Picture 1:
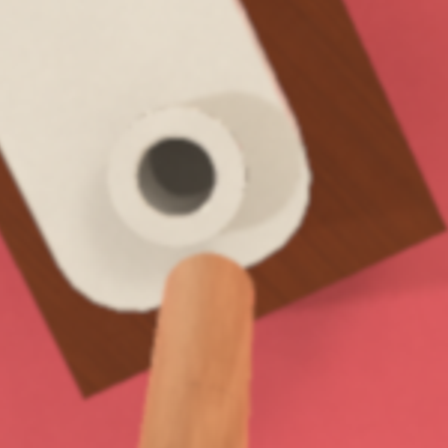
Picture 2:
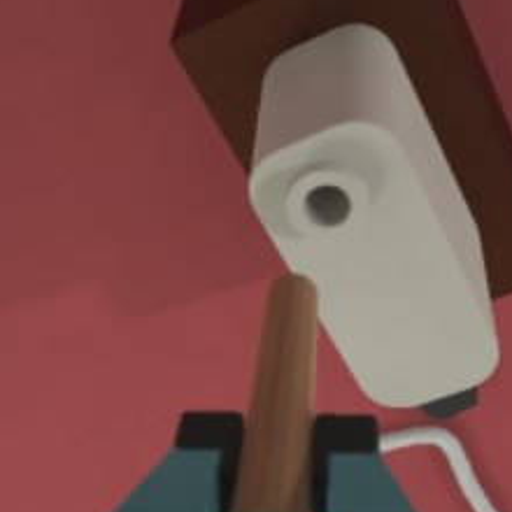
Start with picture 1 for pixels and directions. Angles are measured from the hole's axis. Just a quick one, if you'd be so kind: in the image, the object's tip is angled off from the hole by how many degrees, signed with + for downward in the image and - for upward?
-14°

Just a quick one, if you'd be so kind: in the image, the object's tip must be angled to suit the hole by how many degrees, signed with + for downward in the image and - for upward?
+14°

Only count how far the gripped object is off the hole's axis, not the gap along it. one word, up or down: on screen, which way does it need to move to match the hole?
up

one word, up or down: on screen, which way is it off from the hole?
down

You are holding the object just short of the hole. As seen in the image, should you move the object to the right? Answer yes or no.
No

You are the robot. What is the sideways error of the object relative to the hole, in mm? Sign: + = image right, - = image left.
+5 mm
